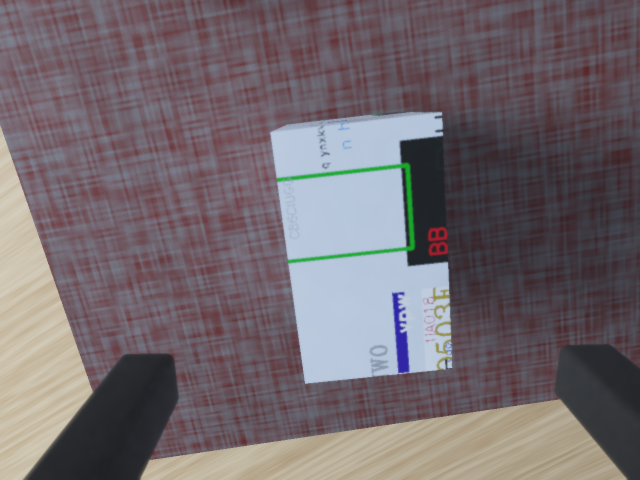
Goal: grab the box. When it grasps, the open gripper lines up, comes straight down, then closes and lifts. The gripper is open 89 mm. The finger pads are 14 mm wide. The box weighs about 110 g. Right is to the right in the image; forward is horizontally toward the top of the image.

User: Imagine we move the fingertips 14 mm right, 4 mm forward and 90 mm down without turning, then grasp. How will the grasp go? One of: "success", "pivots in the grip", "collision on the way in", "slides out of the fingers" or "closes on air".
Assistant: success

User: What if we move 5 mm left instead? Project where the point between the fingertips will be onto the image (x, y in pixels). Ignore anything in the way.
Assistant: [346, 372]

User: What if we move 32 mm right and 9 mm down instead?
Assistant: [489, 353]

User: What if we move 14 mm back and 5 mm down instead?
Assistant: [362, 410]

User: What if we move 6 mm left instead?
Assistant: [342, 372]
